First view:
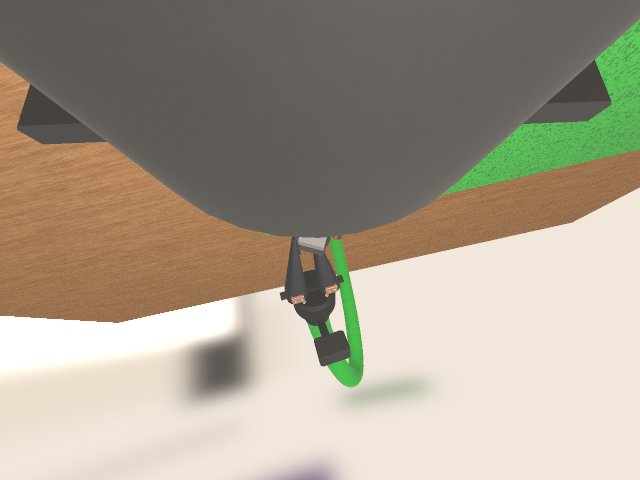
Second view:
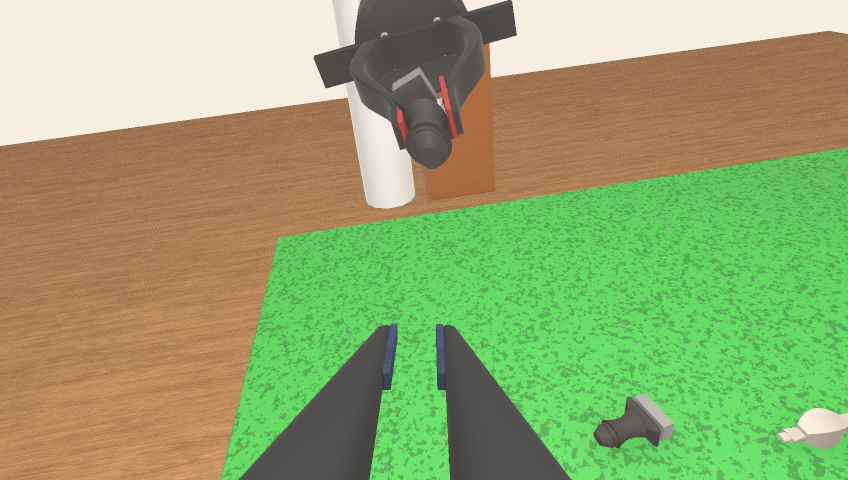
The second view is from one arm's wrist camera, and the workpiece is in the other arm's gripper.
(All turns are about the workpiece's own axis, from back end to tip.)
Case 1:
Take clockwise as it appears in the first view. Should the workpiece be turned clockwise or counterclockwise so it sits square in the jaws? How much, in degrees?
17° counterclockwise
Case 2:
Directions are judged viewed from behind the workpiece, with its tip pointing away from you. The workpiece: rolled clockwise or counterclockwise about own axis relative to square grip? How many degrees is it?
17° clockwise
